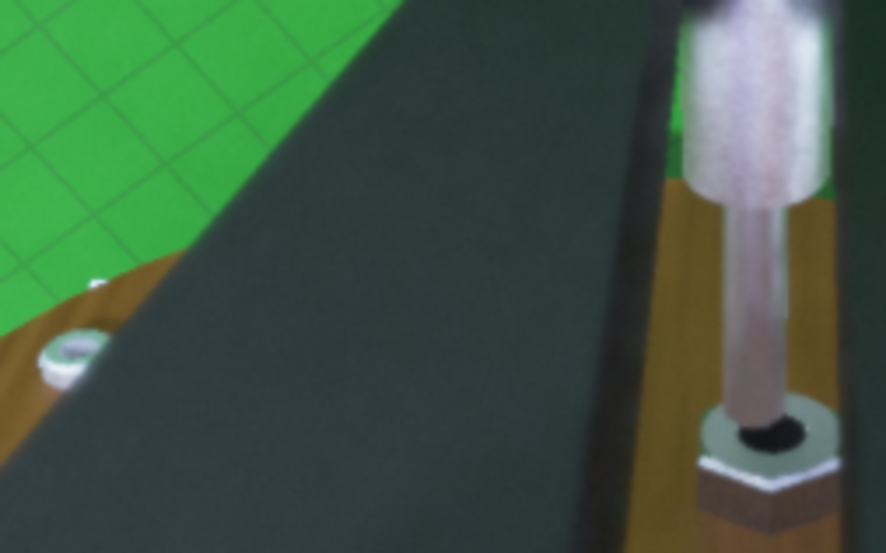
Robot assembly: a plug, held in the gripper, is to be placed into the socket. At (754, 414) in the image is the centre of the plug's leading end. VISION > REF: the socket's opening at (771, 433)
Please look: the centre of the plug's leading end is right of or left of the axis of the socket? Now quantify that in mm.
Left, 1 mm
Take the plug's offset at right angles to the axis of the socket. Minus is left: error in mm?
-1 mm
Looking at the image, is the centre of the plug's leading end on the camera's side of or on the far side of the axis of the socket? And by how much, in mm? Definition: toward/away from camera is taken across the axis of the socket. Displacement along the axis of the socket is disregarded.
Camera's side, 3 mm
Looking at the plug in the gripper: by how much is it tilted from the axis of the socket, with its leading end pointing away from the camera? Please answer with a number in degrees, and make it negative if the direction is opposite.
+3
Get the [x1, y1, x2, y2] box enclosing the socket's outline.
[737, 412, 806, 454]
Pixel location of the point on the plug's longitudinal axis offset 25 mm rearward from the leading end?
(756, 65)
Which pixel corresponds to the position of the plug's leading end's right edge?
(776, 414)
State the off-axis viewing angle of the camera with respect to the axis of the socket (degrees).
55°
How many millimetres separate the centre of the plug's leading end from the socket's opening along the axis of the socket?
3 mm
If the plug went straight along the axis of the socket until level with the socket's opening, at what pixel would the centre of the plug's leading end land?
(753, 458)
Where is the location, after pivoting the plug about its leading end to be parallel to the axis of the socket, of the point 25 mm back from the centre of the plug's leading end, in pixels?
(757, 54)
